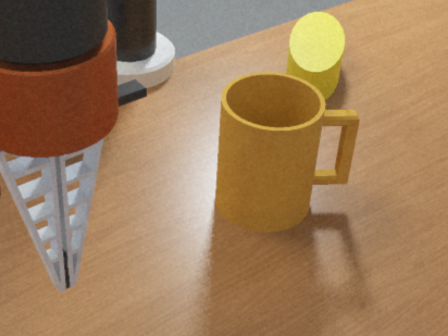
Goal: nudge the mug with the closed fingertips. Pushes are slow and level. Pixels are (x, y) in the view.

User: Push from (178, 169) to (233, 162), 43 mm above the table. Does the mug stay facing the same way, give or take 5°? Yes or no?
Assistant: Yes
